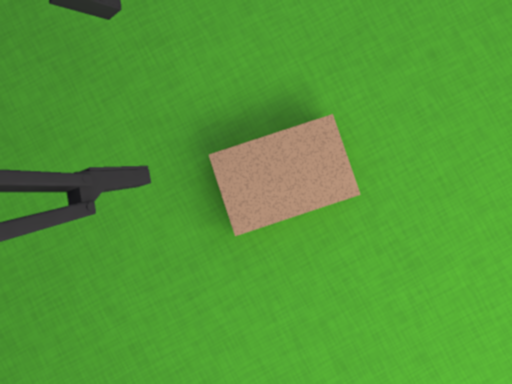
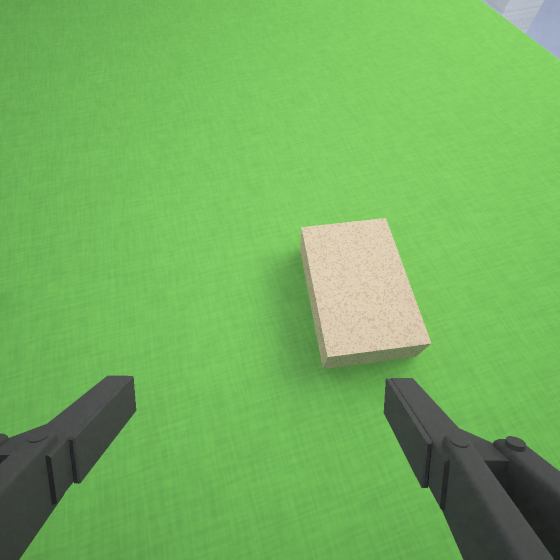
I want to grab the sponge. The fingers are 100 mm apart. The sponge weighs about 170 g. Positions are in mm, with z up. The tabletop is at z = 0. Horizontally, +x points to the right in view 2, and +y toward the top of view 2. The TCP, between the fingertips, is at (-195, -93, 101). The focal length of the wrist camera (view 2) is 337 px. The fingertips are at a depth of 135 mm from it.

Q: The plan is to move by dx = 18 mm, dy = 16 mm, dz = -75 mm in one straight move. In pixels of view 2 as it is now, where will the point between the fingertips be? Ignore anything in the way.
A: (296, 391)

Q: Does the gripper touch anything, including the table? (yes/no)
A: no

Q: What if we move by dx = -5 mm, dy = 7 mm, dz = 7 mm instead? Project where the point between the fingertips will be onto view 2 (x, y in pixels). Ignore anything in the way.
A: (246, 372)

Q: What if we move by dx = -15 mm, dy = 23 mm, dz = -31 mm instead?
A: (236, 360)
